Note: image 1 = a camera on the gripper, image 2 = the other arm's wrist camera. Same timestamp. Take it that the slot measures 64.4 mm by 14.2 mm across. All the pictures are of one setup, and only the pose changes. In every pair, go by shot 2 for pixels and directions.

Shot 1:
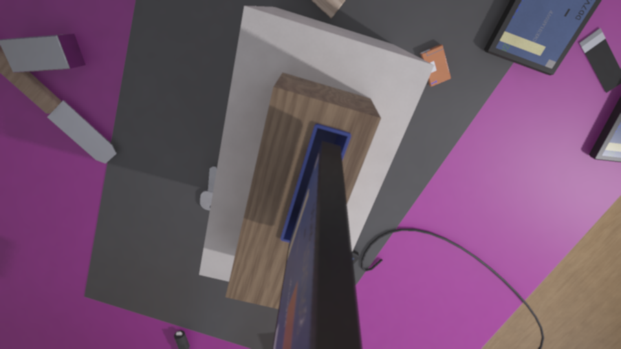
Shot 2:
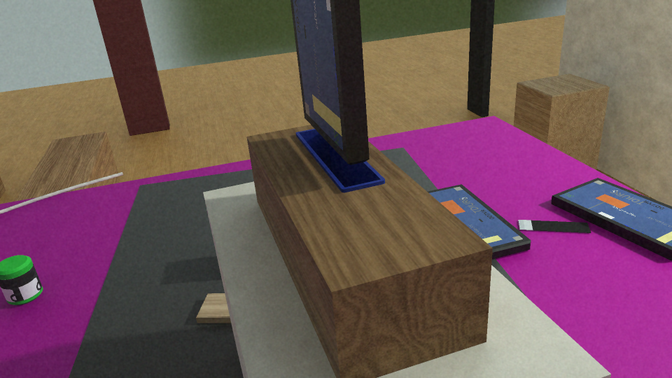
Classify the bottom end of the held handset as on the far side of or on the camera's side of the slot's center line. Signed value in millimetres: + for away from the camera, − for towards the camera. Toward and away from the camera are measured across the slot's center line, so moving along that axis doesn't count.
0.3
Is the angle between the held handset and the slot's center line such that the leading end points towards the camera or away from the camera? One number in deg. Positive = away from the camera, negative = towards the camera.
0.1

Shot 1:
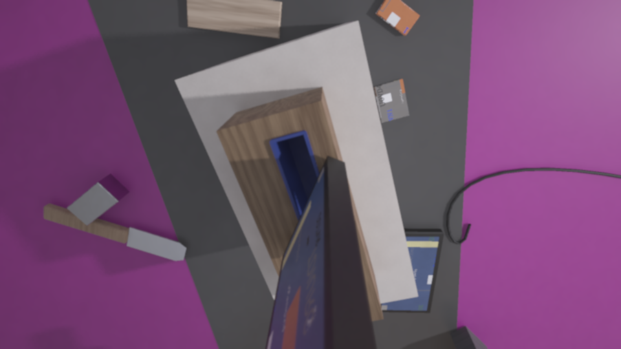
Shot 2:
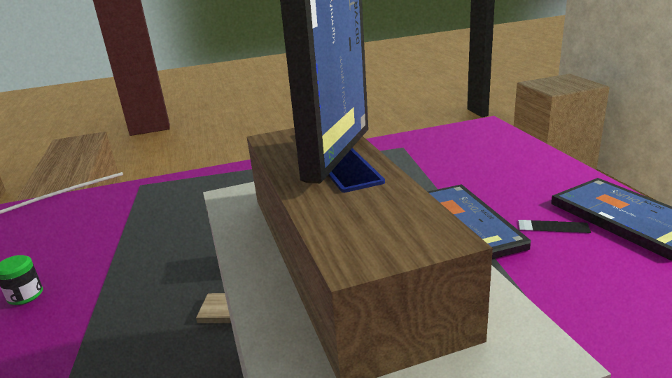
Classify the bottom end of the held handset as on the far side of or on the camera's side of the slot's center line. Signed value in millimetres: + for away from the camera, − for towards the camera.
-4.9
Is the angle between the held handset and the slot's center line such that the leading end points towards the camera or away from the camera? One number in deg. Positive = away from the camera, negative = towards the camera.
-1.7

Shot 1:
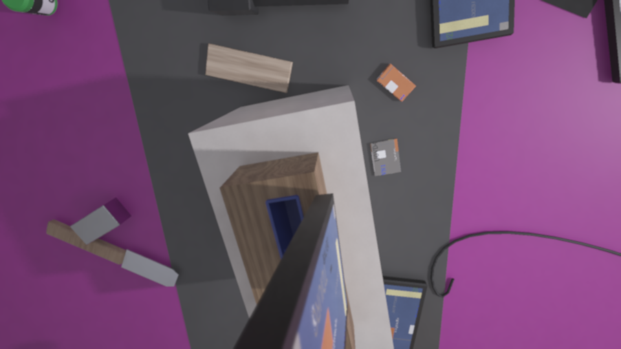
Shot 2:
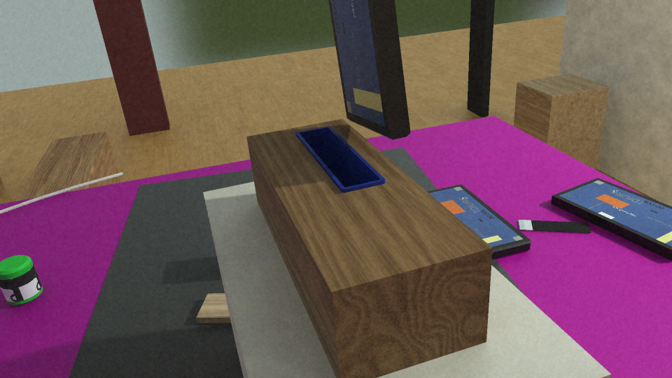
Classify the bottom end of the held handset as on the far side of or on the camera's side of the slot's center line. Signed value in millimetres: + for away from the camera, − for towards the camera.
10.7
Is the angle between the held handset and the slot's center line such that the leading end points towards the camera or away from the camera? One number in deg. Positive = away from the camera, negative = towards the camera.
-8.9

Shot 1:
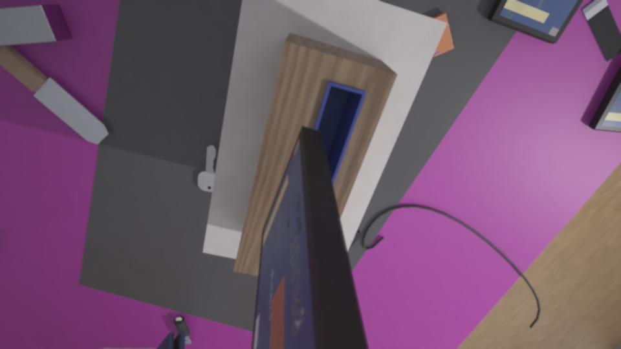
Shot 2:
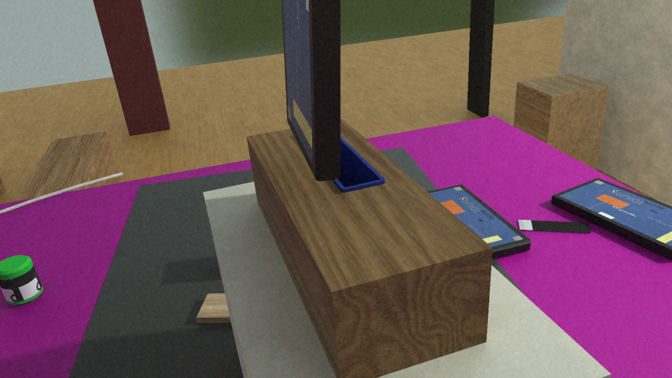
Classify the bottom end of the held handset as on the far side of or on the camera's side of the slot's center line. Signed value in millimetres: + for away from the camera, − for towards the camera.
-16.5
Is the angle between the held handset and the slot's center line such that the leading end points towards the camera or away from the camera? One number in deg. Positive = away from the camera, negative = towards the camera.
0.7
